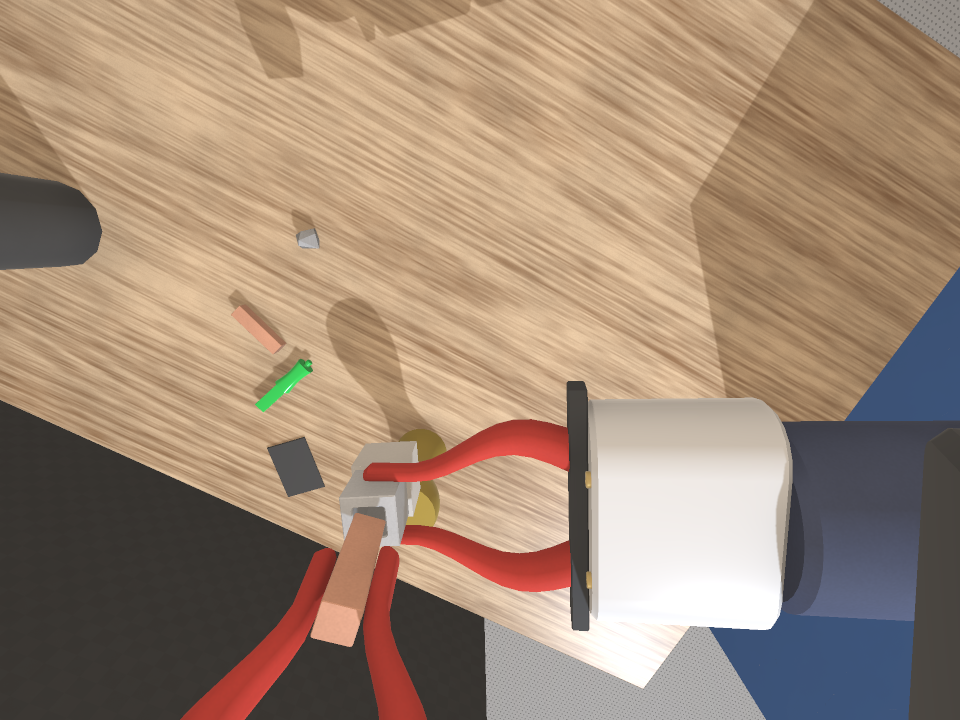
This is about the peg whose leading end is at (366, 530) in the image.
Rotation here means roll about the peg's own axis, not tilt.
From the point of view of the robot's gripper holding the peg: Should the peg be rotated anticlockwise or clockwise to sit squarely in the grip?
Anticlockwise
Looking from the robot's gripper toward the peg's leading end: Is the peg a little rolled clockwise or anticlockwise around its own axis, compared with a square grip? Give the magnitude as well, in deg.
Clockwise, 22°
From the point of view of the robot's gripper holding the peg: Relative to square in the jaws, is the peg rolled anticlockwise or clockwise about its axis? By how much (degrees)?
Clockwise, 22°
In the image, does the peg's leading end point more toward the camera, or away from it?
Away
